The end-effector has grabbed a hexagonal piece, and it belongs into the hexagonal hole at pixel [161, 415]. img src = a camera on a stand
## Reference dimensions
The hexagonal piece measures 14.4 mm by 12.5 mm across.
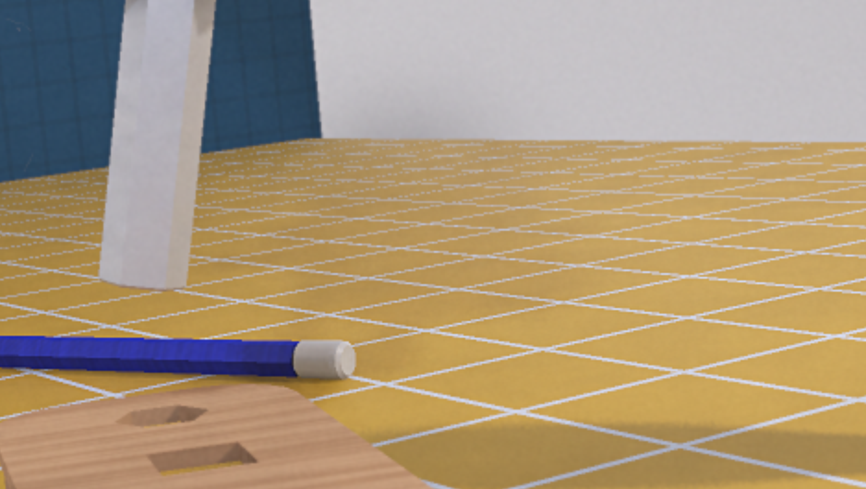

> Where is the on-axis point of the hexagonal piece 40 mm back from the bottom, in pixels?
x=166, y=40
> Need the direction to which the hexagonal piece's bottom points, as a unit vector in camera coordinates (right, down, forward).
[-0.10, 0.99, 0.12]
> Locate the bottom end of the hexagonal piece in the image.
x=142, y=285
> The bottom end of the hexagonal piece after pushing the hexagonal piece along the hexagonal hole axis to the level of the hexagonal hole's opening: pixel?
x=157, y=433
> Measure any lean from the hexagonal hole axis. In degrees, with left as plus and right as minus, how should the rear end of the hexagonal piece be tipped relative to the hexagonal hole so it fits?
+11.6°
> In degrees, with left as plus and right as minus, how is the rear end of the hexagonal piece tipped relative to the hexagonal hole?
-11.6°
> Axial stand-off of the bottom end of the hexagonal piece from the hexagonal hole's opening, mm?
25 mm
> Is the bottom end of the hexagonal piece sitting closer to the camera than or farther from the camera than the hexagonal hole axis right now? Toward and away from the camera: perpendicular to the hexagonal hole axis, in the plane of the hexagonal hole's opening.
closer
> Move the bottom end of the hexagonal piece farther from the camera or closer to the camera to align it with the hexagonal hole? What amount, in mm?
farther, 13 mm
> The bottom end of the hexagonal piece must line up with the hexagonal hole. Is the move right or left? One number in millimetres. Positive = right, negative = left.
1
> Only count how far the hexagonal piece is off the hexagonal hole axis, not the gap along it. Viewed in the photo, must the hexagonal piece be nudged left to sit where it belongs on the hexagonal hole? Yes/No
No
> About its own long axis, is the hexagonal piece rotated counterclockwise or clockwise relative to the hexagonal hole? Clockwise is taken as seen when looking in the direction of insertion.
clockwise
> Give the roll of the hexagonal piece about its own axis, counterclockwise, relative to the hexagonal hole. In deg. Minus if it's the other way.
-9.6
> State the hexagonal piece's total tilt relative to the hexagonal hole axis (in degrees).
11.7 deg
